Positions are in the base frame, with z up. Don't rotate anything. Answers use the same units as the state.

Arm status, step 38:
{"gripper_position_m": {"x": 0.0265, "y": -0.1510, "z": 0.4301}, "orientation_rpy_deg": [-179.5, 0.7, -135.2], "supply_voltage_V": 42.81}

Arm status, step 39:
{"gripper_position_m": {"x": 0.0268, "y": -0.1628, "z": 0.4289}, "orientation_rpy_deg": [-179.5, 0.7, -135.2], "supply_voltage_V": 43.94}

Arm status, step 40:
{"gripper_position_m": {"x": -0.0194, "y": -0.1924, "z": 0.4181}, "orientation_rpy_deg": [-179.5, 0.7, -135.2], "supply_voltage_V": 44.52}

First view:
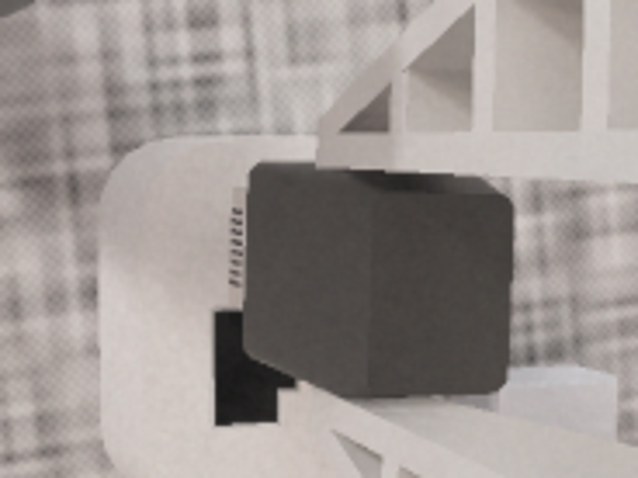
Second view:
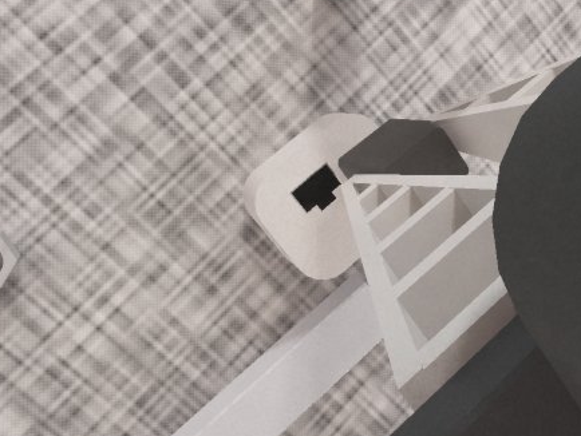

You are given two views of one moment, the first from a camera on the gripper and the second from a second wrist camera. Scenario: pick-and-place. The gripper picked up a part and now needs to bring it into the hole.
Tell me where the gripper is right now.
{"x": -0.0194, "y": -0.1924, "z": 0.4181}
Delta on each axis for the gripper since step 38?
{"x": -0.0459, "y": -0.0414, "z": -0.0120}
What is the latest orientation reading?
[-179.5, 0.7, -135.2]
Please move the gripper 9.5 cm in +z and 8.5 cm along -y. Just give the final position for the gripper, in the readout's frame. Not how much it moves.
{"x": -0.0194, "y": -0.2774, "z": 0.5131}
